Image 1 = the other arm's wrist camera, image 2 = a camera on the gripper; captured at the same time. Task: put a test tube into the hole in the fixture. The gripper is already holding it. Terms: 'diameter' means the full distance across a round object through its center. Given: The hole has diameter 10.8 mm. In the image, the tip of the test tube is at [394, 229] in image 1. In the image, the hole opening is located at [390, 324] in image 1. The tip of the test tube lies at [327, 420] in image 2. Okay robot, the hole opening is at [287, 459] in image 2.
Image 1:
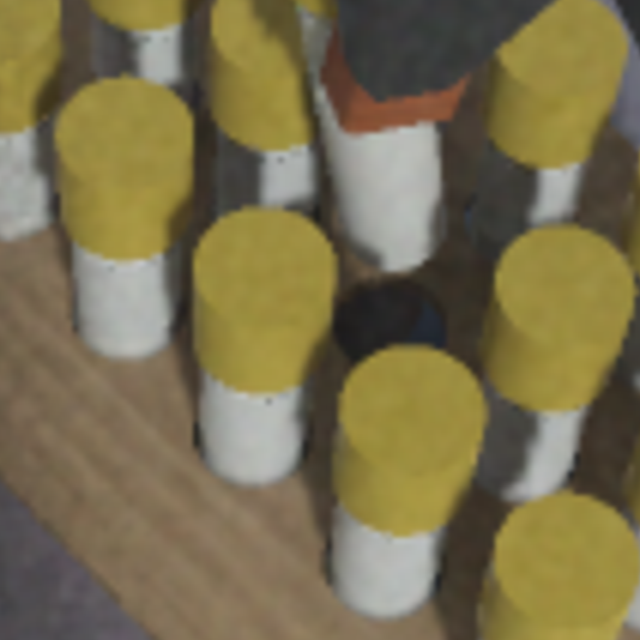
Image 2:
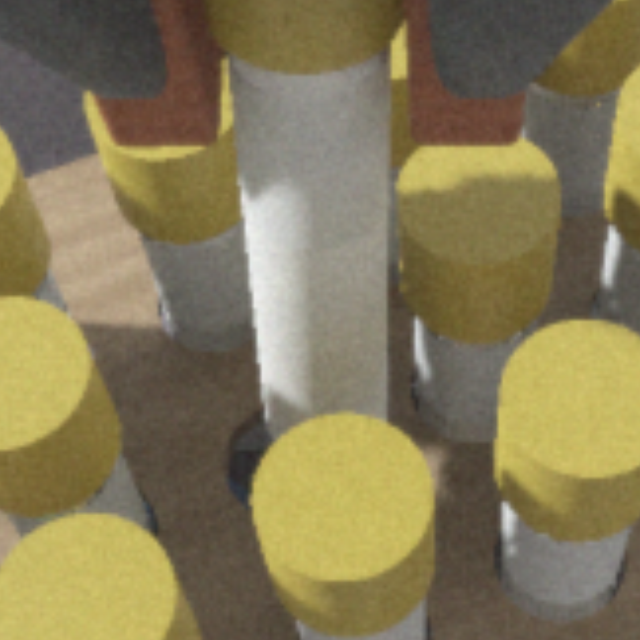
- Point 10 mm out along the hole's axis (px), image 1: [399, 269]
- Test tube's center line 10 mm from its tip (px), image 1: [385, 171]
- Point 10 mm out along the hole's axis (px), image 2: [275, 407]
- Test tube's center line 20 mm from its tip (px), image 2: [318, 251]
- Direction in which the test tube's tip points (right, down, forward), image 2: [-0.01, 0.59, 0.80]
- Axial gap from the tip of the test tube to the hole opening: 9.9 mm
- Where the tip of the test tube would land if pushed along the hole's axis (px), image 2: [335, 472]
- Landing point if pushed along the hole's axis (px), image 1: [386, 285]
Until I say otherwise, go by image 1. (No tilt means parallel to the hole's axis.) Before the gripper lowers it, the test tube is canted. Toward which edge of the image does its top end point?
Left
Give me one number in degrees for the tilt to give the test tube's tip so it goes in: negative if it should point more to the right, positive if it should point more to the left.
+9°
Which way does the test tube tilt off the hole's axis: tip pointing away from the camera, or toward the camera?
Away
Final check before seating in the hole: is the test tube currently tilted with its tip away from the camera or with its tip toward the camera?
It is tilted with its tip 3° away from the camera.
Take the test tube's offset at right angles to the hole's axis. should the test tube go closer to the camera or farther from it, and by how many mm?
closer to the camera, 4.2 mm
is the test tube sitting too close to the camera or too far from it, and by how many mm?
too far from the camera, 4.2 mm
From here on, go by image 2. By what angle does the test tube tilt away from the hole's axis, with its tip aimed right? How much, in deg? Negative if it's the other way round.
-4
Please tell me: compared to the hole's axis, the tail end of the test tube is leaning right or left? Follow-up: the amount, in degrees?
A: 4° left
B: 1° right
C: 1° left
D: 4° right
D
